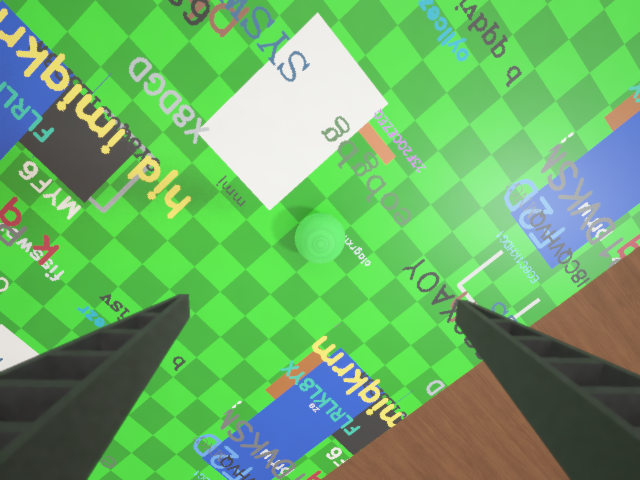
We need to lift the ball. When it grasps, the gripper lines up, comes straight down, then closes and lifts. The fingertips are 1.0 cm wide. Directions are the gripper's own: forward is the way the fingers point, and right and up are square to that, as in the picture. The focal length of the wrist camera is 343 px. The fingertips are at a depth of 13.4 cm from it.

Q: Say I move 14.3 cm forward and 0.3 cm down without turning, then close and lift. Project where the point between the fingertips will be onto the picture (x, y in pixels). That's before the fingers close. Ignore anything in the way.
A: [317, 234]

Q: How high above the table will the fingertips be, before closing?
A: 0.9 cm

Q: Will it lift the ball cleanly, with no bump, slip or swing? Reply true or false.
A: true

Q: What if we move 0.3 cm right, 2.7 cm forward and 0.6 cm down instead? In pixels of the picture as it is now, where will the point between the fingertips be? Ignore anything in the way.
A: [329, 295]

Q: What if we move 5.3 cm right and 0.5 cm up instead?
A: [461, 298]

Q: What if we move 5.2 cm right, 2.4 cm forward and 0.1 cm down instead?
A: [435, 289]
